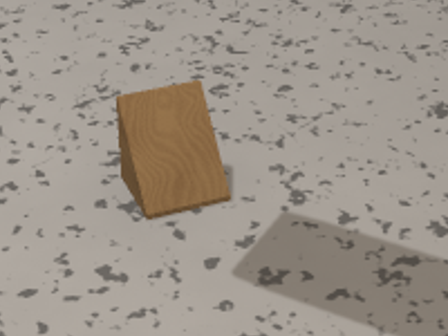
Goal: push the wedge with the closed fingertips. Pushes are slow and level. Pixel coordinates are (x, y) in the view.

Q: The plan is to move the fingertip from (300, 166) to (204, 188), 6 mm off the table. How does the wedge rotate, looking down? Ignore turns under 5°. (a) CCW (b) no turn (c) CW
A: c
